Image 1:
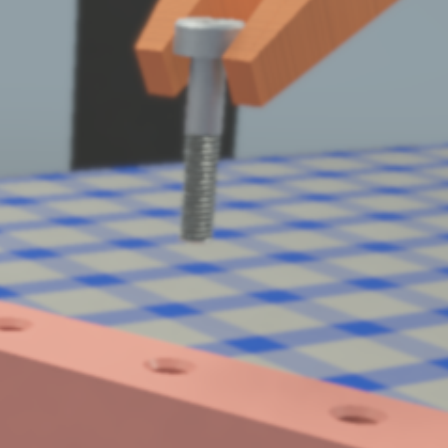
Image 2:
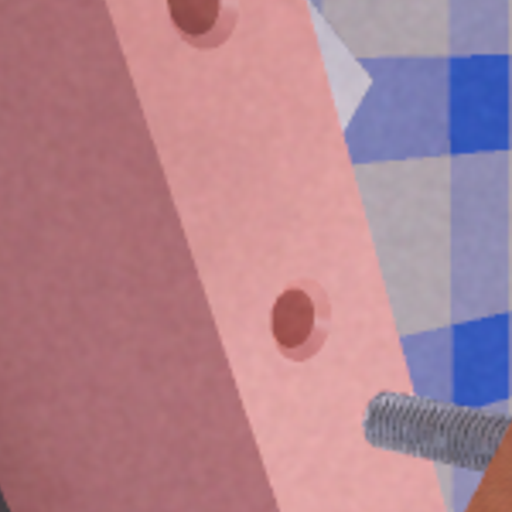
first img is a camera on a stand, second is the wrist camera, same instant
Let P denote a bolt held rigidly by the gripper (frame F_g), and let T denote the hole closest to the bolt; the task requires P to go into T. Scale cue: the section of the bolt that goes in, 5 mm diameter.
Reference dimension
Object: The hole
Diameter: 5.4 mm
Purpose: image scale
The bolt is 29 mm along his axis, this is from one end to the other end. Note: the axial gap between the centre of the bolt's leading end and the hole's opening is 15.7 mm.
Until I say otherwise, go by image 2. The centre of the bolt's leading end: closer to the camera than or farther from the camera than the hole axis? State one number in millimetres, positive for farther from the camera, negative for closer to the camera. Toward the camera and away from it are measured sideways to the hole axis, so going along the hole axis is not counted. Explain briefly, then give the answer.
Image 2: tip at (381, 419), hole at (301, 319)
Image 1: tip at (195, 240), hole at (169, 365)
Let g be the gap along the axis, d the offset away from image 2's camera, and s the offset downward in image 2
s ≈ 7.1 mm
In image 2 it looks 7.6 mm out along the axis: 0.72 g + 0.7 d - 0.02 s = 7.6
In image 1 it looks 17.4 mm out along the axis: 0.96 g - 0.1 d + 0.27 s = 17.4
Solving: g = 15.6 mm, d = -5.0 mm
Final answer: -5.0

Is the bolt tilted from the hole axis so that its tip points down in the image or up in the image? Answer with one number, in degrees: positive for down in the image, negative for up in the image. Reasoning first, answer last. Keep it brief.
Tip at (381, 419)
10 mm back along its center line: (476, 439)
If it were straight, that would be at (476, 439)
The difference has a component of 0.0 px up in the image
At about 12.59 px/mm, that's 0.0 / 12.59 = 0.0 mm
Its tail end leans asin(0.0 / 10) = 0° that way
Final answer: 0
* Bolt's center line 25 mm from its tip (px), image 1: (208, 52)
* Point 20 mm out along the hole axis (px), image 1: (179, 220)
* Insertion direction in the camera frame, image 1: [-0.03, 0.93, 0.37]
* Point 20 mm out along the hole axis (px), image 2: (475, 349)
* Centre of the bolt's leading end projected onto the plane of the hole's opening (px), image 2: (246, 391)
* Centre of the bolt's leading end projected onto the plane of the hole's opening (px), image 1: (187, 349)

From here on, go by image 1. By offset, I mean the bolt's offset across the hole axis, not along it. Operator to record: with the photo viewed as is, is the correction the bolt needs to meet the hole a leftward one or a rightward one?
Leftward
